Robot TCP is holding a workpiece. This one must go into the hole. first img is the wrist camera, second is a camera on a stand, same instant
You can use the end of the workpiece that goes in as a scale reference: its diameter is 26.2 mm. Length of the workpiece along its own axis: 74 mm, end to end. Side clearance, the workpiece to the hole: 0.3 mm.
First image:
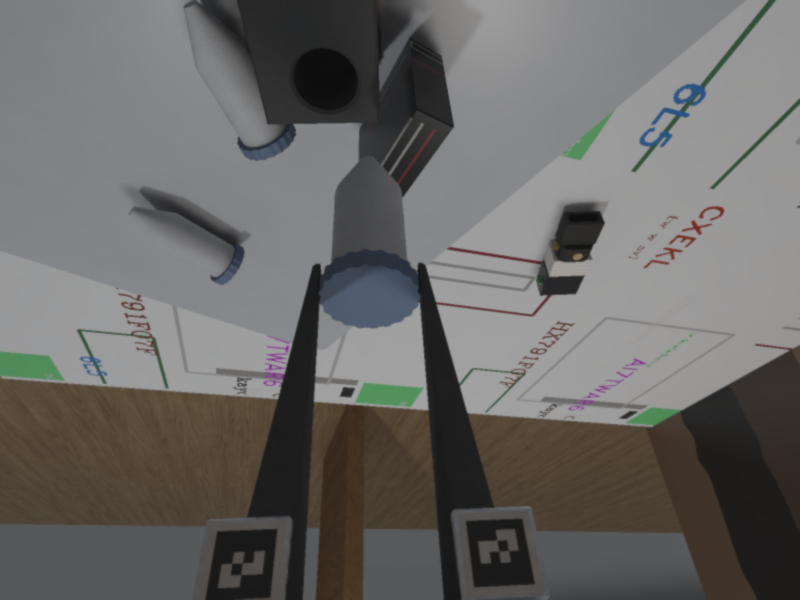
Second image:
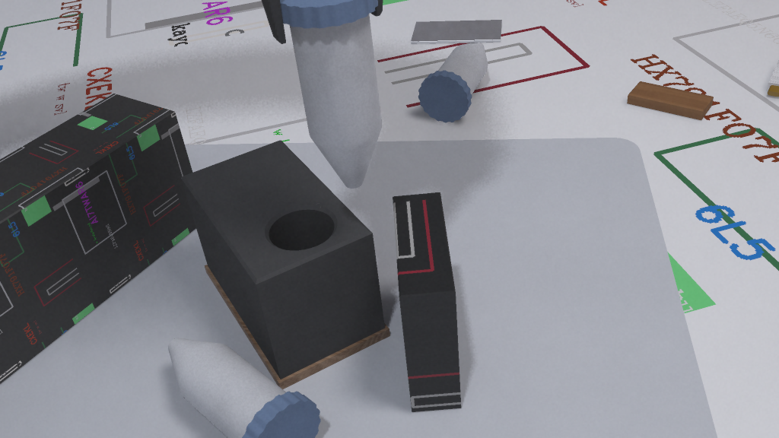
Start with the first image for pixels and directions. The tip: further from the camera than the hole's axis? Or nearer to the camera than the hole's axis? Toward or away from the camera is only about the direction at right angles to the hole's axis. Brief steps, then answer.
The first image: tip at (368, 161), hole at (325, 82)
The second image: tip at (353, 183), hole at (301, 226)
Let g be the gap along the axis, d the offset away from the first image's camera, and s the offset to the right in the first image
s ≈ 19.1 mm
In the first image it looks 27.1 mm out along the axis: 0.5 g + 0.86 d - 0.08 s = 27.1
In the second image it looks 11.9 mm out along the axis: 0.8 g - 0.59 d + 0.12 s = 11.9
Solving: g = 25.6 mm, d = 18.4 mm
Final answer: Further
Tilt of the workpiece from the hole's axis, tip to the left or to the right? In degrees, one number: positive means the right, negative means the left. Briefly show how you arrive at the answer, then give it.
Tip at (368, 161)
50 mm back along its center line: (369, 246)
If it were straight, that would be at (367, 250)
The difference has a component of 0.9 px to the right
At about 2.81 px/mm, that's 0.9 / 2.81 = 0.3 mm
Its back end leans asin(0.3 / 50) = 0° that way
Final answer: 0
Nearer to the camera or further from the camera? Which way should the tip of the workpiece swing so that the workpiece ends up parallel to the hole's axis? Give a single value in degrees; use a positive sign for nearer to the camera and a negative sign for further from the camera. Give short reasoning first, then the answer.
Tip at (368, 161)
50 mm back along its center line: (369, 246)
If it were straight, that would be at (367, 250)
The difference has a component of 4.1 px nearer to the camera
At about 1.91 px/mm, that's 4.1 / 1.91 = 2.1 mm
Its back end leans asin(2.1 / 50) = 2° that way, so its tip points further from the camera
Final answer: 2
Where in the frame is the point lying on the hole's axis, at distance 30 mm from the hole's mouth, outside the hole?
(321, 125)
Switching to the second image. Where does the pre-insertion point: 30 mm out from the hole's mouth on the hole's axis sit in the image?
(288, 165)
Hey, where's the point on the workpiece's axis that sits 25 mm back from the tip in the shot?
(345, 124)
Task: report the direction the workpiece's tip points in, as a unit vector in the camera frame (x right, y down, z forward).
[0.10, 0.82, 0.57]
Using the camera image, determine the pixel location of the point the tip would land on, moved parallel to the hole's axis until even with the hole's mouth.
(361, 236)
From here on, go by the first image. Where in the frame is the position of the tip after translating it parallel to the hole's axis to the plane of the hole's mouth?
(368, 125)
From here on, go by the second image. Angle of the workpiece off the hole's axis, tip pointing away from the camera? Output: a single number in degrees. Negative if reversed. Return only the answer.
-2
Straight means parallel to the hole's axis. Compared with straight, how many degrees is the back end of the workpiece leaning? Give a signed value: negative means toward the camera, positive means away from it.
+2°
